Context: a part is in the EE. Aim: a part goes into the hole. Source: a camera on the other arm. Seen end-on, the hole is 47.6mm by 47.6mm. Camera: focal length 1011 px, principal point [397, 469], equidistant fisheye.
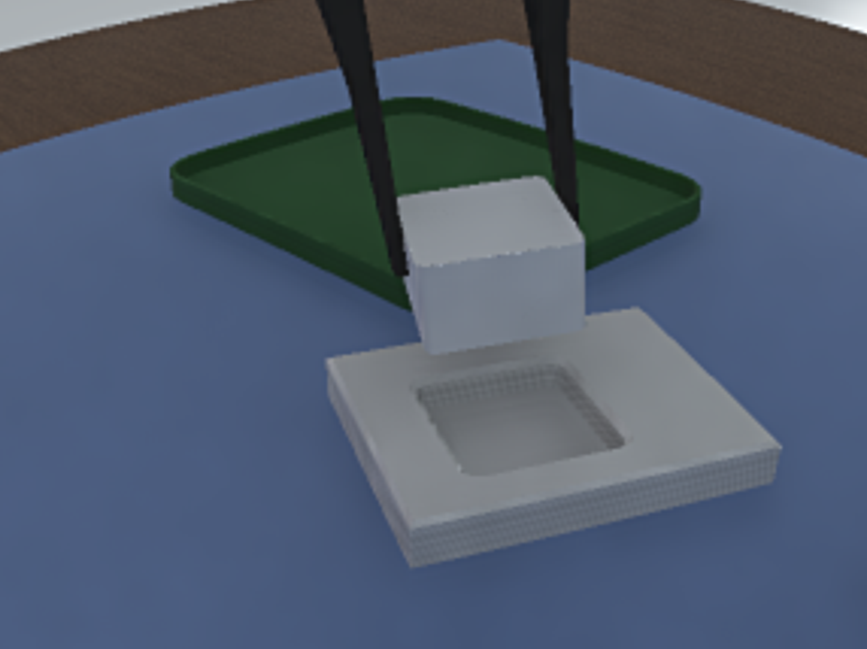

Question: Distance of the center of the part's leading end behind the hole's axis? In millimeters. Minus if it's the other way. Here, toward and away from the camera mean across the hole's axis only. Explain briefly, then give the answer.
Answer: Leading end at [491, 301], hole at [518, 410]
Gap along the axis ≈ 22.0 mm
Pushed straight in, it lands at [489, 366]
Its miss has a component of 42.6 px away from the viewer
Scale that way ≈ 1.82 px/mm
Offset = 42.6 / 1.82 = 23.4 mm
Final answer: 23.4
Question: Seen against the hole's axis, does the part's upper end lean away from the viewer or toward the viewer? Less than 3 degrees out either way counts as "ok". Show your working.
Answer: If it were straight, the part would be seen about 63° from end-on
It's seen about 59° from end-on
Its upper end leans 63 - 59 = 4° toward the viewer, so its leading end points away from the viewer
Final answer: Toward
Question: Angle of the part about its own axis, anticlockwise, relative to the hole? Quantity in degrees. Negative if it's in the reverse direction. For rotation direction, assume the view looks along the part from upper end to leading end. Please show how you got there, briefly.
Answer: Across its leading end, its midline runs from [414, 314] to [566, 289]
Matched to the hole, that would run from [417, 320] to [562, 283]
So it's rolled about 10° clockwise
Final answer: -10
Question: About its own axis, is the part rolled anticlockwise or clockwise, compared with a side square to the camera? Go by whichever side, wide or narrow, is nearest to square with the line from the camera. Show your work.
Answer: Across its leading end, its midline runs from [414, 314] to [566, 289]
Square to the camera, that would run from [413, 307] to [569, 296]
So it's rolled about 10° anticlockwise
Final answer: Anticlockwise
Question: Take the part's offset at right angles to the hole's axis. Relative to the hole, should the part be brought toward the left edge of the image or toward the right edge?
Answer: It should be brought toward the right edge.
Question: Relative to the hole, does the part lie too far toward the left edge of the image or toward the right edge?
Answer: It lies too far toward the left edge.
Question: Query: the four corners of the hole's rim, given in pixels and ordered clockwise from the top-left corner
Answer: [412, 382], [559, 356], [631, 440], [469, 474]
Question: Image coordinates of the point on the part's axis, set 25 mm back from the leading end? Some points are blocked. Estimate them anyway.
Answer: [485, 225]
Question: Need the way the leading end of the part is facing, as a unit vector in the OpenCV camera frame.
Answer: [0.12, 0.76, 0.64]
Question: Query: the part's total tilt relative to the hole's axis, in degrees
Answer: 6 degrees
